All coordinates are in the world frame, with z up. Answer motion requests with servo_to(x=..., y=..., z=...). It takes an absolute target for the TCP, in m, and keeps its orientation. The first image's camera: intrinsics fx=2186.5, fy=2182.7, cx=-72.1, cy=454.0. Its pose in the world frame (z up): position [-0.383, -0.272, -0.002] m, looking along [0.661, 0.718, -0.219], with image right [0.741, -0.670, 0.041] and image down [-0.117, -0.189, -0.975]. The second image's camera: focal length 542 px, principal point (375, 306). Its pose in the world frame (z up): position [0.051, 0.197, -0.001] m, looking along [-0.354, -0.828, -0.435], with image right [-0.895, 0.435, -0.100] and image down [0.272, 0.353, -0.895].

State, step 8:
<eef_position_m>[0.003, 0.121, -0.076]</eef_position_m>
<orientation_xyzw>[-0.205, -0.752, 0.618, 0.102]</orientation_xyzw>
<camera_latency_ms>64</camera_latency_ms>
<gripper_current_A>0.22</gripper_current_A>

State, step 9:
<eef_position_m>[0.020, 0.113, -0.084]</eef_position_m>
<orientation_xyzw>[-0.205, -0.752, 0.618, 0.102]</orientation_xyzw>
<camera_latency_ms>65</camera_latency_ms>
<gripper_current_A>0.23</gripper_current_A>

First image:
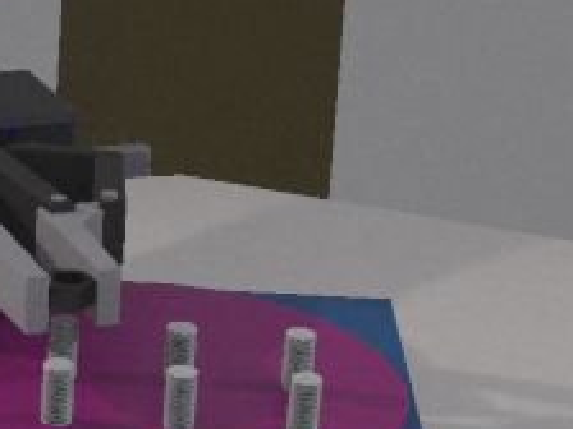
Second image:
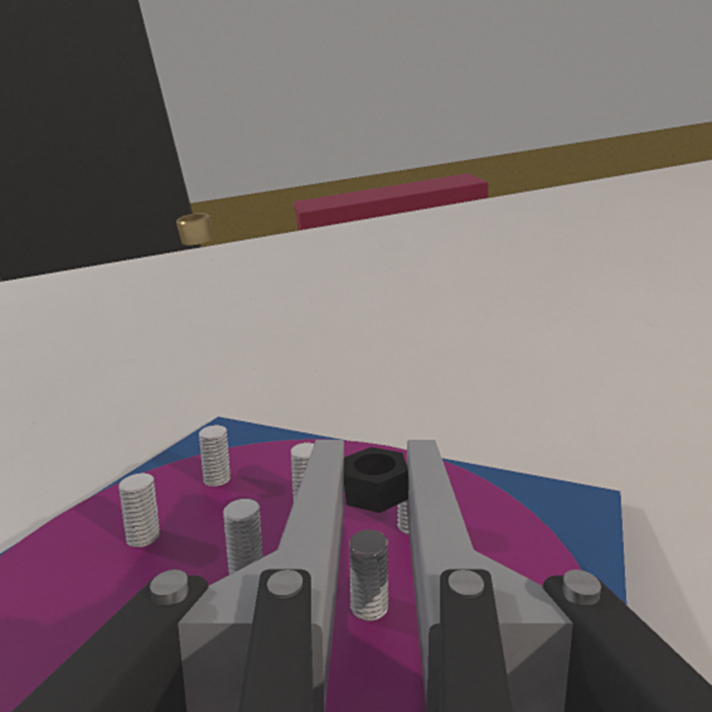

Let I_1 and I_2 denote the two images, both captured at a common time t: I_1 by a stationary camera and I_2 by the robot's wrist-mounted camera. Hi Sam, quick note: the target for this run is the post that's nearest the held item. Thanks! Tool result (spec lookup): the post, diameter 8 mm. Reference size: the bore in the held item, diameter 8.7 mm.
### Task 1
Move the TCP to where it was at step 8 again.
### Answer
servo_to(x=0.003, y=0.121, z=-0.076)

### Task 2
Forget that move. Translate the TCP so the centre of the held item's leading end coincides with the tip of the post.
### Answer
servo_to(x=0.025, y=0.118, z=-0.090)
